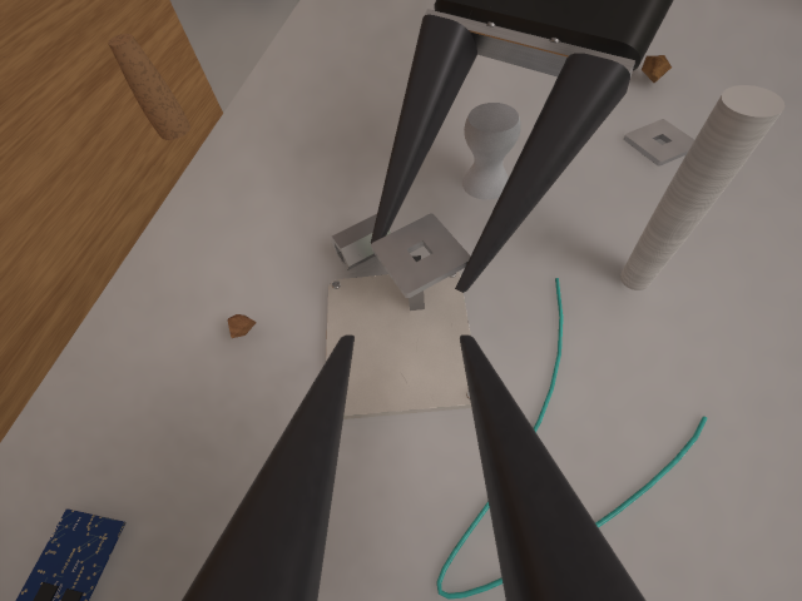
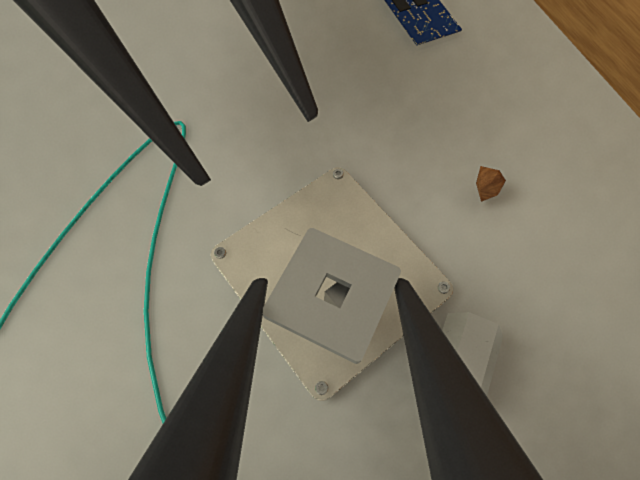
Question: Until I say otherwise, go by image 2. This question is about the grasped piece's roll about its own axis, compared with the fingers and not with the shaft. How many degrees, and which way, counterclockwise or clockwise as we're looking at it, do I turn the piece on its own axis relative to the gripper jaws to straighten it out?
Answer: 26.0 degrees counterclockwise
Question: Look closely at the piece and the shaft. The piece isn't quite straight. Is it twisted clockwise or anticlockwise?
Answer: anticlockwise
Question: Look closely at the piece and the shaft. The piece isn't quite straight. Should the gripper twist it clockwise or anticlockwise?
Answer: clockwise
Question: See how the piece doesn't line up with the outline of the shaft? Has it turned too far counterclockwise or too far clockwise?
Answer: counterclockwise
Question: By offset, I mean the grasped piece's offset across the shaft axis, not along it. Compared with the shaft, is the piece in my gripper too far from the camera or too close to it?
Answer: It's too close to the camera.
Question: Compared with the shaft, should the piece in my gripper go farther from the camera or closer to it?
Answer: It should go farther from the camera.
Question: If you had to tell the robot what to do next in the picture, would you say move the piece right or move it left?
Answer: I'd say move it right.
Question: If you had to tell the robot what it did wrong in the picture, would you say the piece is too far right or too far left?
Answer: I'd say it's too far left.
